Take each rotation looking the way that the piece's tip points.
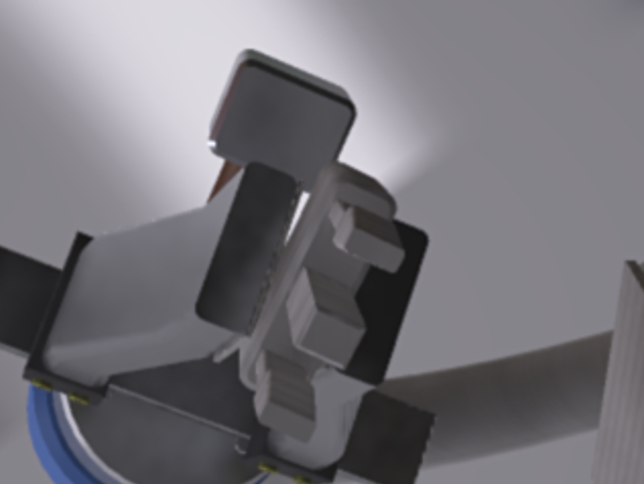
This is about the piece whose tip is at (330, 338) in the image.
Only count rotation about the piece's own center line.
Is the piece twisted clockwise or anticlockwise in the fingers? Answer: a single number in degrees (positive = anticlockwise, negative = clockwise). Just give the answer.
+3
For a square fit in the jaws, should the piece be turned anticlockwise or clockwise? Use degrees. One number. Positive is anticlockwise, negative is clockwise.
-3
